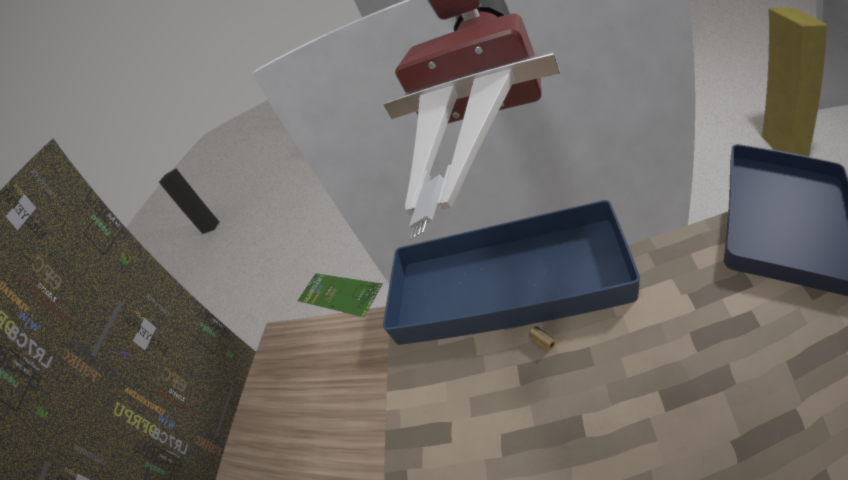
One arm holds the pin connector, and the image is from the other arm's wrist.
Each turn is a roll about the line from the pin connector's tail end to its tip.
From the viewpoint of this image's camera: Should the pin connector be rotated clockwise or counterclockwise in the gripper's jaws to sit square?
Clockwise
